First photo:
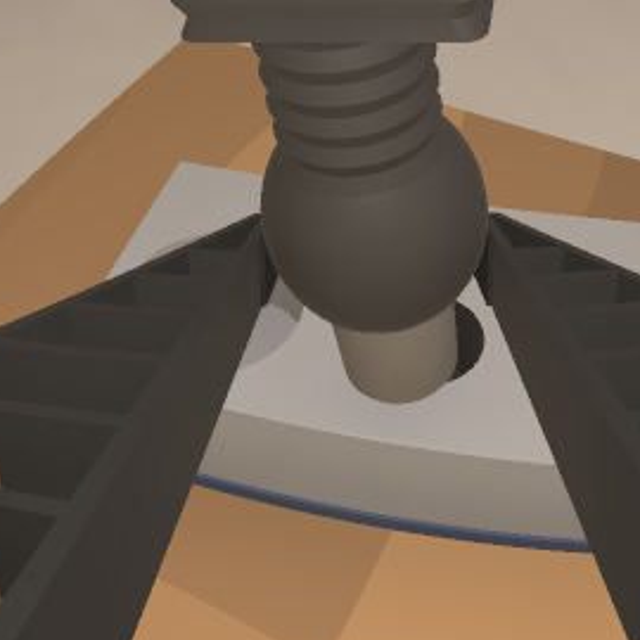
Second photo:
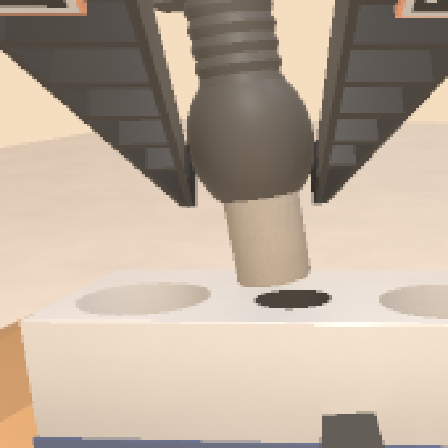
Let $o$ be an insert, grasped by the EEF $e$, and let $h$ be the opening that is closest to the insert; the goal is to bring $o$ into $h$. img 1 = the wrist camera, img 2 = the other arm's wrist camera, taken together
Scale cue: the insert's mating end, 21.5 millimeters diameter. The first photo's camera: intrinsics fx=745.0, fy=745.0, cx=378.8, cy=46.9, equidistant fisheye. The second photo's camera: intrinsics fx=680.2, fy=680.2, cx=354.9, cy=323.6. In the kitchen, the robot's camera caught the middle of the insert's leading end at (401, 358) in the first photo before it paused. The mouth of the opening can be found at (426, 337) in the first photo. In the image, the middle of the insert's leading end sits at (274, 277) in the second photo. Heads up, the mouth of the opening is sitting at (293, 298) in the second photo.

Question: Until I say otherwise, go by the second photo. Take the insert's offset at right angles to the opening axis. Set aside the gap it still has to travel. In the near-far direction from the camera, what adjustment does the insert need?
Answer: Move it farther from the camera.
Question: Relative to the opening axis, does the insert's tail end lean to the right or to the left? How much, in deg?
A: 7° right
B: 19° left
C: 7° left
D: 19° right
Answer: C
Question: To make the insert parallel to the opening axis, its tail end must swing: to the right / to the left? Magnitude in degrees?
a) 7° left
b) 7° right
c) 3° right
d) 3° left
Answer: b
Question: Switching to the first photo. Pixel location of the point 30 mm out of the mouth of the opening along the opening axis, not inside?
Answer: (432, 239)
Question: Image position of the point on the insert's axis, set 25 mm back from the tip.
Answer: (385, 273)
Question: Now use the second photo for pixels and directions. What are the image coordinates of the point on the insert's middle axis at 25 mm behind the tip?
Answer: (260, 192)
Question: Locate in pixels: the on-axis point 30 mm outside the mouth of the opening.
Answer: (289, 202)
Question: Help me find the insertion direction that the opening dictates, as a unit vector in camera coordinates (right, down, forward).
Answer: [0.01, 0.96, 0.29]
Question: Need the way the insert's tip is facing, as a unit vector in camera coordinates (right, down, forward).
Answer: [0.13, 0.94, 0.31]
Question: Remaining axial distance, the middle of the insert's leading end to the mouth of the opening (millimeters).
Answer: 9.7 mm
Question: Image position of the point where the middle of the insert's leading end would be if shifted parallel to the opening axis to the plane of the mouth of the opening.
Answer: (276, 309)
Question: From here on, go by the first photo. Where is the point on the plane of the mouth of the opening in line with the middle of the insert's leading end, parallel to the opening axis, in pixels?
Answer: (400, 386)
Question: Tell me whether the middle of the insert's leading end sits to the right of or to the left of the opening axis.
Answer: Left
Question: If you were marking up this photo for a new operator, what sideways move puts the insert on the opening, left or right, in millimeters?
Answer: Right, 4.7 mm
